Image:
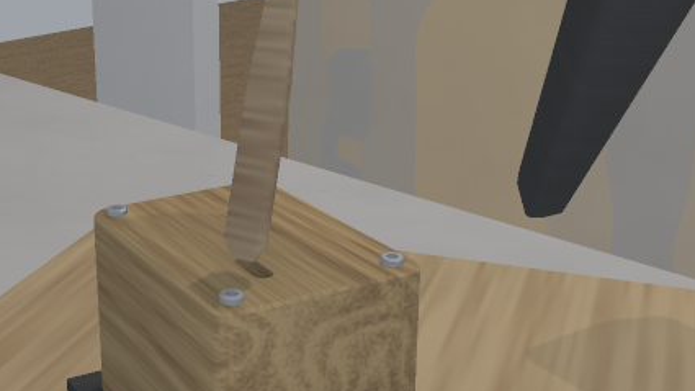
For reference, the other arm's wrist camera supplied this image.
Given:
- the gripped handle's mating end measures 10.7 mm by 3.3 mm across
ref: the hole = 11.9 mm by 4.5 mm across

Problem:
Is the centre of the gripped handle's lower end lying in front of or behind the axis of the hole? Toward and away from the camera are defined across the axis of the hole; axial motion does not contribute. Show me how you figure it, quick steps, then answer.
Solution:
Leading end at [242, 258], hole at [253, 267]
Gap along the axis ≈ 3.1 mm
Pushed straight in, it lands at [242, 272]
Its miss has a component of 5.1 px toward the viewer
Scale that way ≈ 1.89 px/mm
Offset = 5.1 / 1.89 = 2.7 mm
Final answer: In front
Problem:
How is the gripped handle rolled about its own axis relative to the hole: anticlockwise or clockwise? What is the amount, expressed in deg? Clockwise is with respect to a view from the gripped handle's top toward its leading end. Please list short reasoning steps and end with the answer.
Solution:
Across its leading end, its midline runs from [230, 255] to [254, 262]
Matched to the hole, that would run from [234, 255] to [250, 262]
So it's rolled about 20° anticlockwise
Final answer: Anticlockwise, 20°
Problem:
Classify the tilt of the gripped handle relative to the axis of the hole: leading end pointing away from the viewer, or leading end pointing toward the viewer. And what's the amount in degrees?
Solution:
Toward, 15°
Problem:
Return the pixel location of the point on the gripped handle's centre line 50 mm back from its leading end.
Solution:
[278, 18]
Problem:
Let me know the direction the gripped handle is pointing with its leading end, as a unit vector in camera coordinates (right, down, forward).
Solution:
[-0.14, 0.99, 0.07]
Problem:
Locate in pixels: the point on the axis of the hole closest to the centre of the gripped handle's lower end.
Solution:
[253, 253]
